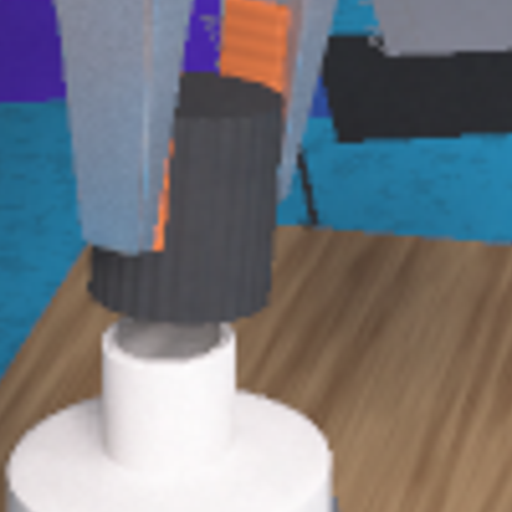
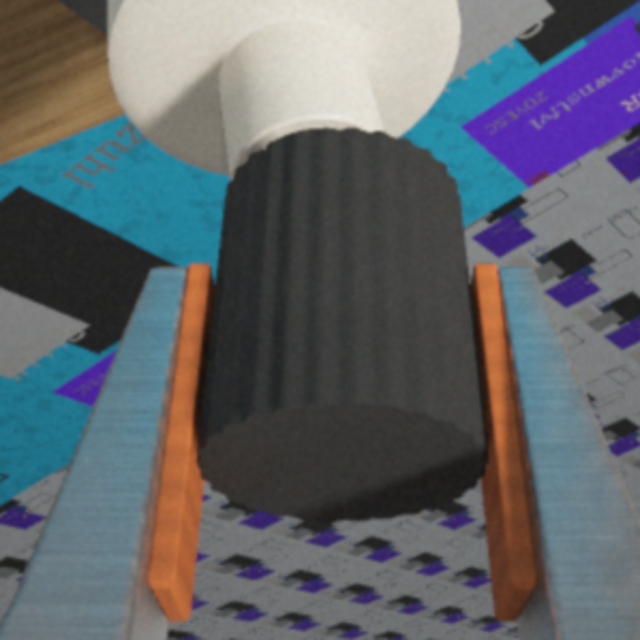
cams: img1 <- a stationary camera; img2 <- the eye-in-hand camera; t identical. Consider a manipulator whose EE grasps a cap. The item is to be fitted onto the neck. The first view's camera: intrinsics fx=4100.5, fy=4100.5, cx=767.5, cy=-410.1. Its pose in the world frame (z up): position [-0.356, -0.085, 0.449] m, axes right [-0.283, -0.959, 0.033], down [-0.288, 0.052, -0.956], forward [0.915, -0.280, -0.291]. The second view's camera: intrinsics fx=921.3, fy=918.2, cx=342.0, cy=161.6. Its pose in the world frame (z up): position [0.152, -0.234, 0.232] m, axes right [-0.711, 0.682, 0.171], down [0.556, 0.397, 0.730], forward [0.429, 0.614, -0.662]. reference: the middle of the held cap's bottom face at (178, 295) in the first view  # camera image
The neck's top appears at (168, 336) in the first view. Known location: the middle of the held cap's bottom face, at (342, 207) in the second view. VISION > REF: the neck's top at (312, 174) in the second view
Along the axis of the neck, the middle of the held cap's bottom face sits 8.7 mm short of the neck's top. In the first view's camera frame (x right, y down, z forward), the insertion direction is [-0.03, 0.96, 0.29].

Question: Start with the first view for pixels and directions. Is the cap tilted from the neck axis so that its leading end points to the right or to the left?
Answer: left
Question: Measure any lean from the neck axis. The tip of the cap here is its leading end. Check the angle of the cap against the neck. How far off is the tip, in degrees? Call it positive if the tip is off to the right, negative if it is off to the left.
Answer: -5°
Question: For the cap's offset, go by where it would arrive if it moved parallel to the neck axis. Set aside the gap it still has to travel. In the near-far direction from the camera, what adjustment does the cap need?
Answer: Move it farther from the camera.
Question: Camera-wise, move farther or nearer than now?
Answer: Farther
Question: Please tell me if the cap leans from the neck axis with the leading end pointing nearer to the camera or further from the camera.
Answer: nearer
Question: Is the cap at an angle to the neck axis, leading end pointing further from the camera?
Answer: no
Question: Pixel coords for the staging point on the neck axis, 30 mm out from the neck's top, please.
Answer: (166, 154)
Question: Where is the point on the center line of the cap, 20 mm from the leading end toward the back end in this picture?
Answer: (188, 166)
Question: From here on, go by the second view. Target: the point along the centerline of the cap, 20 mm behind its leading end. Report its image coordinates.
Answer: (342, 362)
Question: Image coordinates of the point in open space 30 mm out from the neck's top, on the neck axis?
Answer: (355, 390)
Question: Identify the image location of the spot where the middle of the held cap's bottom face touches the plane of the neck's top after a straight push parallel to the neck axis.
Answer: (330, 152)
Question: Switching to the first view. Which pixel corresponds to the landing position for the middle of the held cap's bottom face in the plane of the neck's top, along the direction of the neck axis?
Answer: (179, 348)
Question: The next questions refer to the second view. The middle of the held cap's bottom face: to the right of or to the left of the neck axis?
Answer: right
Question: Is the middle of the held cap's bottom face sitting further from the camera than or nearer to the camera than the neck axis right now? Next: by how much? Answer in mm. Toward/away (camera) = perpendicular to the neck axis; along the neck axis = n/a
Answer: 3.3 mm nearer
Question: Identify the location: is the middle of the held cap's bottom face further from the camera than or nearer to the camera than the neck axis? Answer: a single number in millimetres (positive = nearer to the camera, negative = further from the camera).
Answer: 3.3
